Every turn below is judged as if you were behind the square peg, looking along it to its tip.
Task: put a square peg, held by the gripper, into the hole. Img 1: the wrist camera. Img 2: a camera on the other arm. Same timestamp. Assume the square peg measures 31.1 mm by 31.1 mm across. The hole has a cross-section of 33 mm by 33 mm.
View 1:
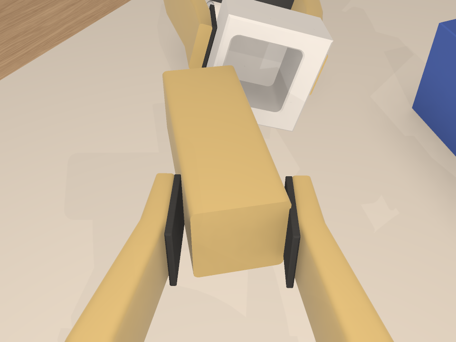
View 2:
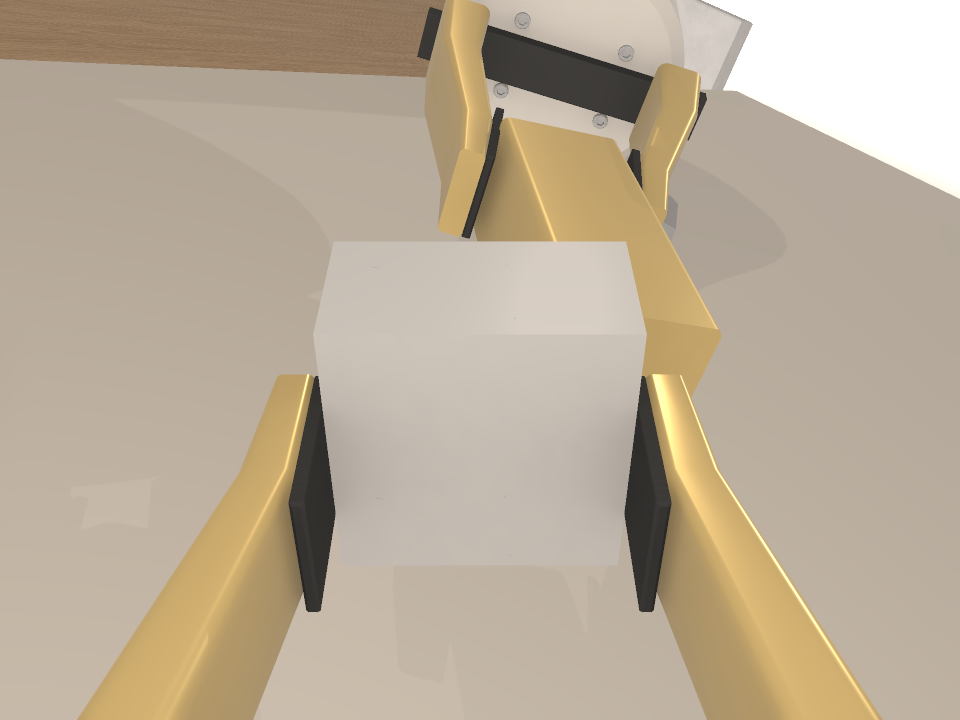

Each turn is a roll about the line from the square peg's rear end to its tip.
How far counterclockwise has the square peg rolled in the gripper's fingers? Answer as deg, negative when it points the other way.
-0.4
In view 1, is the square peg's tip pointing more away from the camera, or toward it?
away
